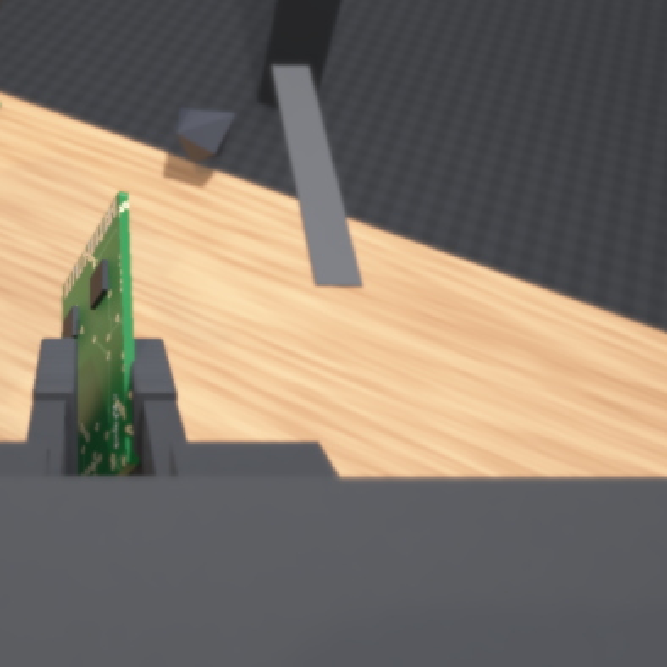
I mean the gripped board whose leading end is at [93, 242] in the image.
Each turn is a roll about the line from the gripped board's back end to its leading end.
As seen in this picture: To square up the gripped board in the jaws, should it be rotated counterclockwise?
yes
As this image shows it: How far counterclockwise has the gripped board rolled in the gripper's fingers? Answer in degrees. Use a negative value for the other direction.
-19
